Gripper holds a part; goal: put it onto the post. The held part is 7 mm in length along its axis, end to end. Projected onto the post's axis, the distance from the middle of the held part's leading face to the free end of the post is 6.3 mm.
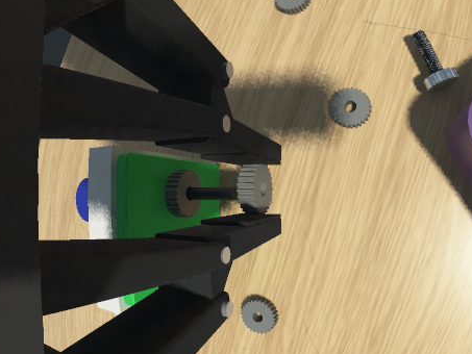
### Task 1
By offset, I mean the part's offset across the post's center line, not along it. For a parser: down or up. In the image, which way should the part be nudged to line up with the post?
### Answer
down
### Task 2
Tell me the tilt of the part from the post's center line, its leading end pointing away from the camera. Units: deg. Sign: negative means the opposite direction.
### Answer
0.8
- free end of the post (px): (235, 193)
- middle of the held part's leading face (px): (248, 188)
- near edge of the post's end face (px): (232, 193)
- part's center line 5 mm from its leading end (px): (258, 188)
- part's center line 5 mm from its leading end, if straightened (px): (259, 188)
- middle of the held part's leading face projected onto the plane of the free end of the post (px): (235, 188)
